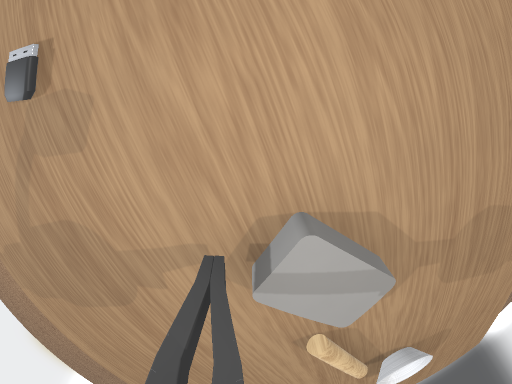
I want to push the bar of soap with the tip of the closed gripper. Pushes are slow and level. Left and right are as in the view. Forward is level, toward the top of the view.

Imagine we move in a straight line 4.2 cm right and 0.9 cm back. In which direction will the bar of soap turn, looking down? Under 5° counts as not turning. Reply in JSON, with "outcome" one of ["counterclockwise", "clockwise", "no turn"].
{"outcome": "no turn"}

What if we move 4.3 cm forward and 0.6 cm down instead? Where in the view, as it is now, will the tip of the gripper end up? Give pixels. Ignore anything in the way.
[209, 193]
